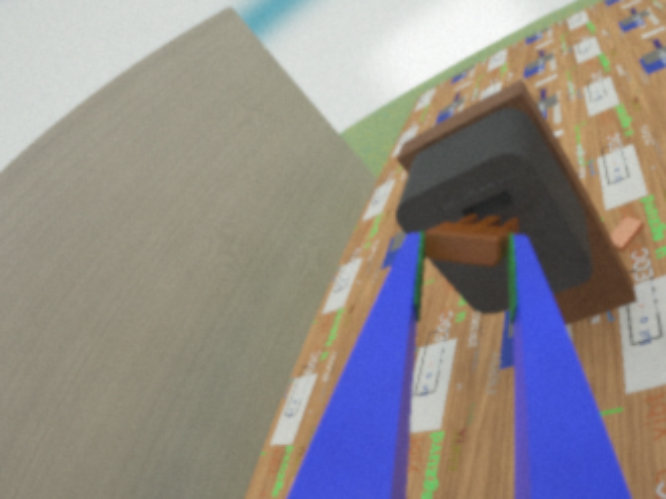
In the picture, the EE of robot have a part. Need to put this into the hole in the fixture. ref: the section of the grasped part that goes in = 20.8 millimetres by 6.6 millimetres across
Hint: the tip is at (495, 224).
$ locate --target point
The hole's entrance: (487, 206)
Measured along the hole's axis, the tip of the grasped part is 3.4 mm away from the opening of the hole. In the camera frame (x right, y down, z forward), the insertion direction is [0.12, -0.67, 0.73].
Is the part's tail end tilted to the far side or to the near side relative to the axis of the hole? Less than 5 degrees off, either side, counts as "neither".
Near side
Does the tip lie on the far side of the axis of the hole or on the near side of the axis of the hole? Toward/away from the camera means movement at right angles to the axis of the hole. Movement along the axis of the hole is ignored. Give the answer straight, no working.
Far side
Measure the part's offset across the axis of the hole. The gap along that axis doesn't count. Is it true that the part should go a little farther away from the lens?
No
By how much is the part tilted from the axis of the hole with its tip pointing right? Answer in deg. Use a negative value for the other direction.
+14
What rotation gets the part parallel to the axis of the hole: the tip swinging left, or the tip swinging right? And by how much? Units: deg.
Left, 14 degrees
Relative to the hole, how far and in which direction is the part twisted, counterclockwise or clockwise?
It's twisted 28° clockwise.
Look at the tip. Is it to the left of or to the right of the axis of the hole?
Right
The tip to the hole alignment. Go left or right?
Left
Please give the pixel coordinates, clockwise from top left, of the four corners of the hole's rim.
(459, 210), (506, 189), (515, 202), (469, 223)
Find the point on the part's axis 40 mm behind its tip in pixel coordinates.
(462, 246)
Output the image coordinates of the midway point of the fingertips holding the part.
(466, 243)
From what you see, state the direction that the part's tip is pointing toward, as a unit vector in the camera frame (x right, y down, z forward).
[0.34, -0.23, 0.91]
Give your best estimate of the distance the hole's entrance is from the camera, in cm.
18.3 cm
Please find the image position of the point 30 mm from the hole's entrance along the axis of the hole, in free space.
(482, 259)
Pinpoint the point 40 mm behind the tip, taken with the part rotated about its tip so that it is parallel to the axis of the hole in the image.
(489, 301)
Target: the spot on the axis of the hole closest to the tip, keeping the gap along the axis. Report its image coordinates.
(486, 212)
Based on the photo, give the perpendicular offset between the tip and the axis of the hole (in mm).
7 mm
